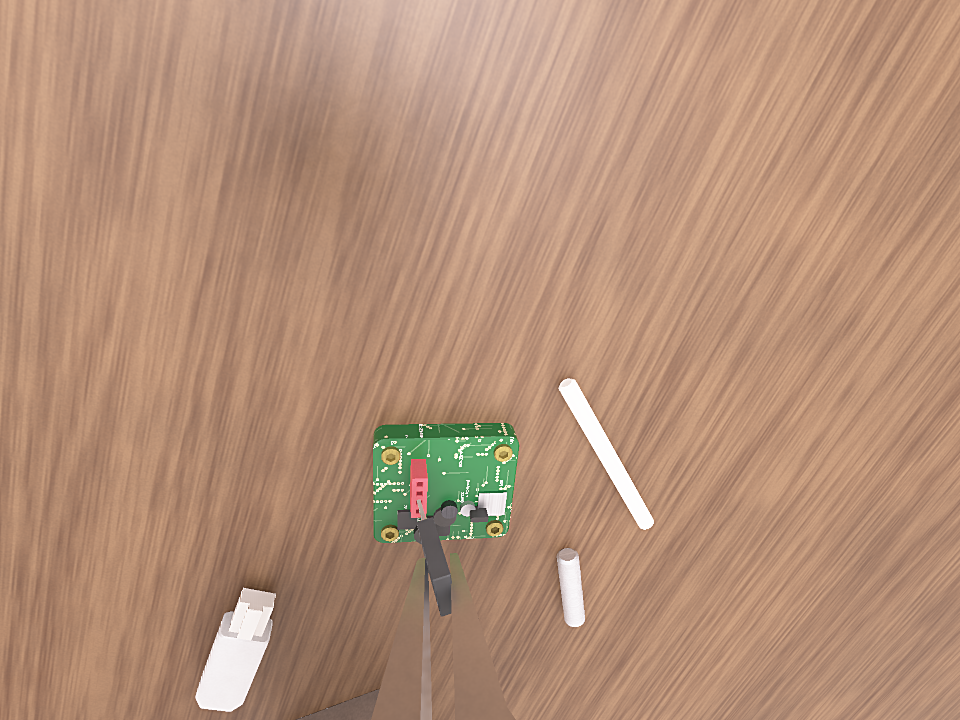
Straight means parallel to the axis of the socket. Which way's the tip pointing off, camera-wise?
Toward the camera.
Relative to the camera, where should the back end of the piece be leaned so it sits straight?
Toward the camera
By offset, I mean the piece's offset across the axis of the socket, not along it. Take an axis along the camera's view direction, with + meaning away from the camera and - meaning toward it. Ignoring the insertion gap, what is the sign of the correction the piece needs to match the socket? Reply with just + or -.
+
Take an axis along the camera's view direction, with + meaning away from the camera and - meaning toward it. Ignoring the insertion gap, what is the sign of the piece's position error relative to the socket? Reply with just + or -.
-
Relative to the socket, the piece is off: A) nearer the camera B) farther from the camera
A
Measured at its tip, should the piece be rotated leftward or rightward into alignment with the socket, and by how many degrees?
Rightward, 8.4°
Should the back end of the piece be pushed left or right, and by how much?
Left, 8.4°
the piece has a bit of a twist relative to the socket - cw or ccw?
ccw
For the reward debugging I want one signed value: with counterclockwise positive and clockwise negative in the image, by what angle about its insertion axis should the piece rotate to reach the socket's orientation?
-11.4°
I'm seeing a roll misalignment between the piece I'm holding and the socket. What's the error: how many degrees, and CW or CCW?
11.4° CCW
